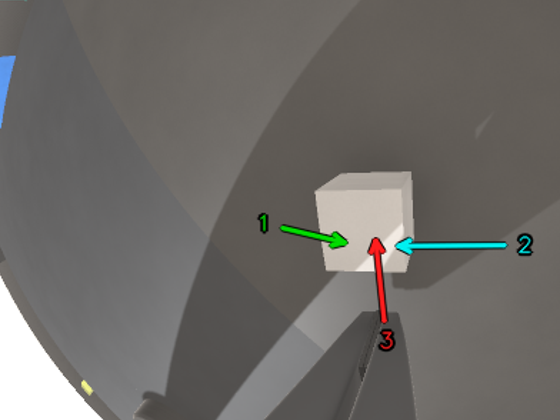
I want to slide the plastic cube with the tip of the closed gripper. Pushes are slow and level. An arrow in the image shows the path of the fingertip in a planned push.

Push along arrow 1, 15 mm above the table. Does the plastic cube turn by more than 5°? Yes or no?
Yes
